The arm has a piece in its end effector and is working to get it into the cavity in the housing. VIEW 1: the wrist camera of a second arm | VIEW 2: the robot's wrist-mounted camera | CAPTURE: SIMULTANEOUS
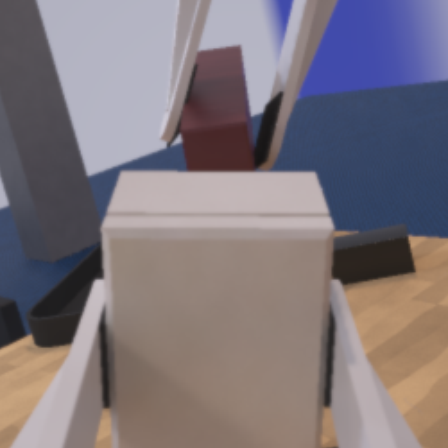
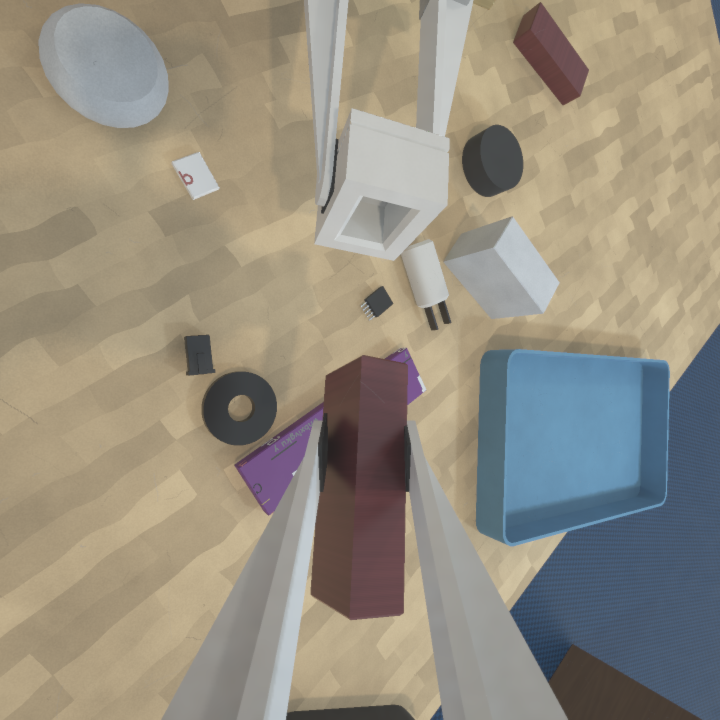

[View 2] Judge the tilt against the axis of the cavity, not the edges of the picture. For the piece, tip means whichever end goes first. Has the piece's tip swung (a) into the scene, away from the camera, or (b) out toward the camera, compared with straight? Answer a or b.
a
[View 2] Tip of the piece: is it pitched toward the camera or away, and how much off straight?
Away, 5°
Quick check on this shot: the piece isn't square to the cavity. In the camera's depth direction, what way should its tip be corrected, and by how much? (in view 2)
Toward the camera, 5°
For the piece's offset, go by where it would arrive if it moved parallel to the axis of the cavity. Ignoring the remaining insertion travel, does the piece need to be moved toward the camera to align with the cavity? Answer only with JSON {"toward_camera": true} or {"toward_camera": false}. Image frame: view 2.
{"toward_camera": false}
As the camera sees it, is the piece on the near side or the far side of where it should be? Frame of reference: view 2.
the near side
